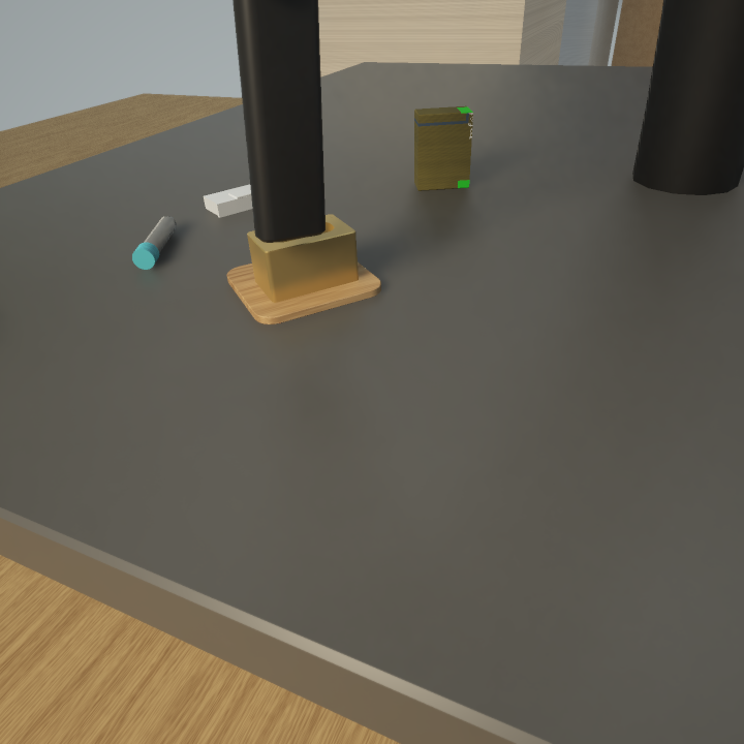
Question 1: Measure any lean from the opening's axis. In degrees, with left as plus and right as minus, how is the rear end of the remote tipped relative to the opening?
-4°
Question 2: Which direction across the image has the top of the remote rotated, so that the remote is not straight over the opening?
Right
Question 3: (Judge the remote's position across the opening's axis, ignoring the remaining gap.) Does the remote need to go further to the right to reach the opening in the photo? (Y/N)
Y
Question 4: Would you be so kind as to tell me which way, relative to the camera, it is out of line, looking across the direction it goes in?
Toward the camera
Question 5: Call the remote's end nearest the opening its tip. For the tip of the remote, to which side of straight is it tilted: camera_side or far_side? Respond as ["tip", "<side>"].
["tip", "camera_side"]
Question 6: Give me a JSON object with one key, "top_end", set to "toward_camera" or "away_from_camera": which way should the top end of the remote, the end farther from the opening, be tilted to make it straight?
{"top_end": "toward_camera"}
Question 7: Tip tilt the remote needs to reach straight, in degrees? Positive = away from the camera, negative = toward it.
+5°
